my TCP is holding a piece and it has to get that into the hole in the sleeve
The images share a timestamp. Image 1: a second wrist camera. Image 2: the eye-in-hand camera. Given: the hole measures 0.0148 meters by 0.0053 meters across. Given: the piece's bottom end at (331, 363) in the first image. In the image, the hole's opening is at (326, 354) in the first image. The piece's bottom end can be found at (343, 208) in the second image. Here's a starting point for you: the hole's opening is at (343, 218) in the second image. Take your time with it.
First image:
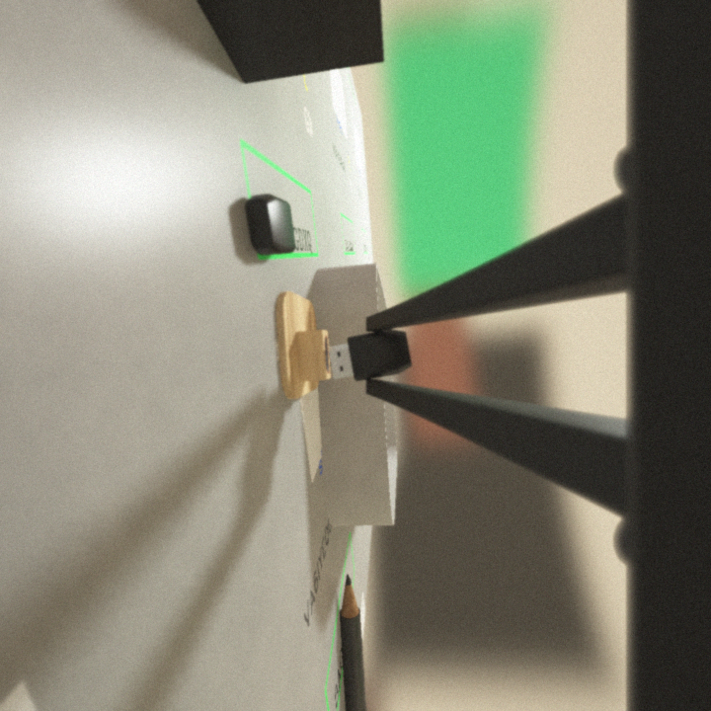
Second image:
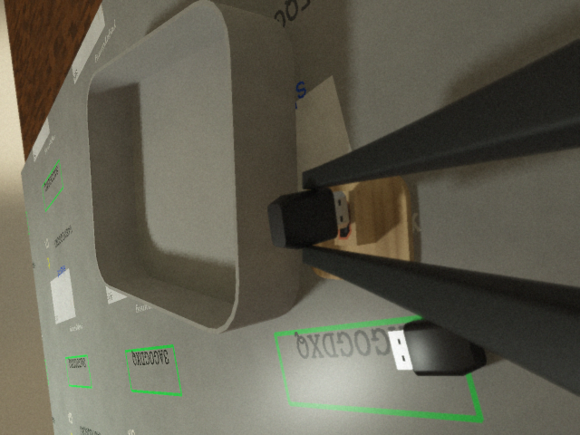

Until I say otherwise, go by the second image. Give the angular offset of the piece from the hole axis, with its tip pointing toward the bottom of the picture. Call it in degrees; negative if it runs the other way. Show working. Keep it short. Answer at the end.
Tip at (343, 208)
30 mm back along its center line: (283, 223)
If it were straight, that would be at (283, 213)
The difference has a component of 10.1 px toward the bottom of the picture
At about 2.95 px/mm, that's 10.1 / 2.95 = 3.4 mm
Its tail end leans asin(3.4 / 30) = 7° that way, so its tip points toward the top of the picture
So: -7
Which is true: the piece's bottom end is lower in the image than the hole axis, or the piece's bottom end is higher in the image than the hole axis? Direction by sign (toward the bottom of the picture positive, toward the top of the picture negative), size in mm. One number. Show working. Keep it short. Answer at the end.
Tip at (343, 208), hole at (343, 218)
Gap along the axis ≈ 2.2 mm
Pushed straight in, it lands at (347, 208)
Its miss has a component of 9.5 px toward the top of the picture
Scale that way ≈ 2.59 px/mm
Offset = 9.5 / 2.59 = 3.7 mm
So: -3.7
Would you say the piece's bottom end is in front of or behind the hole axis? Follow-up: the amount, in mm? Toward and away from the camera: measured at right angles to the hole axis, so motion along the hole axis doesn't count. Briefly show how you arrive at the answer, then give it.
The second image: tip at (343, 208), hole at (343, 218)
The first image: tip at (331, 363), hole at (326, 354)
Let g be the gap along the axis, d the offset away from the second image's camera, and s the offset downward in the second image
s ≈ -3.7 mm
In the second image it looks -0.3 mm out along the axis: 0.68 g + 0.73 d + 0.01 s = -0.3
In the first image it looks 1.7 mm out along the axis: 0.98 g + 0.19 d - 0.01 s = 1.7
Solving: g = 2.2 mm, d = -2.4 mm
So: In front, 2.4 mm
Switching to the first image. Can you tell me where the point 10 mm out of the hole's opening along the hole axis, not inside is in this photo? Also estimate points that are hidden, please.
(349, 353)
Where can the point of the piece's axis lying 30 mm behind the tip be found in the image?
(400, 350)
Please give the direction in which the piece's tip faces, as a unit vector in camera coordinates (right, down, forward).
[-0.98, 0.18, 0.11]
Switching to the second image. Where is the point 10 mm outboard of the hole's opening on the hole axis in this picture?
(325, 220)
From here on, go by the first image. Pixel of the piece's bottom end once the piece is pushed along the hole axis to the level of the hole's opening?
(326, 363)
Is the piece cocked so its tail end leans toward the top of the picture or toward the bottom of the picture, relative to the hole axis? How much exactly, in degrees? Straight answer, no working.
Up, 7°
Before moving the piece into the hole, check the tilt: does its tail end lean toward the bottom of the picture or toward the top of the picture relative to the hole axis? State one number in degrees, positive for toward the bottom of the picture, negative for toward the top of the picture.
-7
